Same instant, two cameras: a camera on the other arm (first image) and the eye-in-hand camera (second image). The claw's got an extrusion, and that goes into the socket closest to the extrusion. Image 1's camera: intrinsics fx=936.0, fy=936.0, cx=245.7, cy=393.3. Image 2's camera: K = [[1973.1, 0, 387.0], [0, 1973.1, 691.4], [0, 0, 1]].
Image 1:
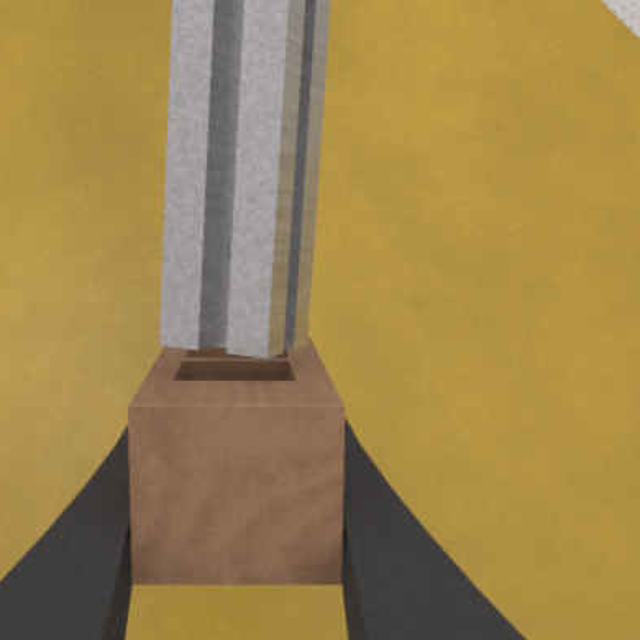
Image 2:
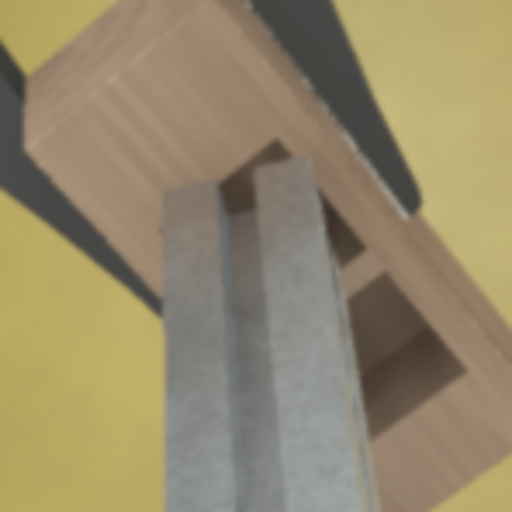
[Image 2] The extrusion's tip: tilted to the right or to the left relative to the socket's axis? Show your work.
Tip at [254, 240]
50 mm back along its center line: [271, 426]
If it were straight, that would be at [291, 413]
The difference has a component of 21.5 px to the left
At about 8.61 px/mm, that's 21.5 / 8.61 = 2.5 mm
Its back end leans asin(2.5 / 50) = 3° that way, so its tip points to the right
Answer: right
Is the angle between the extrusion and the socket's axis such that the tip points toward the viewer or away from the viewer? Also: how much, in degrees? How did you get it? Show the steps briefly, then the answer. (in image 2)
Tip at [254, 240]
50 mm back along its center line: [271, 426]
If it were straight, that would be at [291, 413]
The difference has a component of 8.9 px away from the viewer
At about 7.64 px/mm, that's 8.9 / 7.64 = 1.2 mm
Its back end leans asin(1.2 / 50) = 1° that way, so its tip points toward the viewer
Answer: 1 degree toward
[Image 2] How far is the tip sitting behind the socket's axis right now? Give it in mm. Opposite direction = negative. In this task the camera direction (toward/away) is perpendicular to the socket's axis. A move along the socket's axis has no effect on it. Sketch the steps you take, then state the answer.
Image 2: tip at [254, 240], socket at [264, 239]
Image 1: tip at [235, 345], socket at [235, 370]
Let g be the gap along the axis, d the offset away from image 2's camera, and s the offset to the right in image 2
s ≈ -1.4 mm
In image 2 it looks -0.1 mm out along the axis: 0.4 g + 0.92 d + 0.01 s = -0.1
In image 1 it looks 4.5 mm out along the axis: 0.99 g + 0.15 d + 0.08 s = 4.5
Solving: g = 5.0 mm, d = -2.3 mm
Answer: -2.3
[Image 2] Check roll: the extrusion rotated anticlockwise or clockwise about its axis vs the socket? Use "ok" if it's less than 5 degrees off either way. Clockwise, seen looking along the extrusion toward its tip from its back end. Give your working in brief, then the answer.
Across its tip, its midline runs from [184, 259] to [325, 222]
Matched to the socket, that would run from [197, 282] to [313, 197]
So it's rolled about 23° clockwise
Answer: clockwise
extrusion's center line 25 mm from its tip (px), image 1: [243, 202]
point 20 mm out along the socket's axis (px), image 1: [234, 259]
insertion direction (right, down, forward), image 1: [0.00, 0.98, 0.19]
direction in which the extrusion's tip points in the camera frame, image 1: [-0.05, 0.98, 0.19]
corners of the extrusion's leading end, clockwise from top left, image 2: [162, 192], [307, 154], [343, 287], [205, 322]
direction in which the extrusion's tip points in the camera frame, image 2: [-0.09, -0.61, 0.79]
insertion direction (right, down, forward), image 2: [-0.14, -0.58, 0.80]
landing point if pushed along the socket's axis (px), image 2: [251, 226]
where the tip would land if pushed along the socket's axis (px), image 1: [235, 372]
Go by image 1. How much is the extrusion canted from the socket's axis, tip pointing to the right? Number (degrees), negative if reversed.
-3
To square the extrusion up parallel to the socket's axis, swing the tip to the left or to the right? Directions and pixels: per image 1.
right
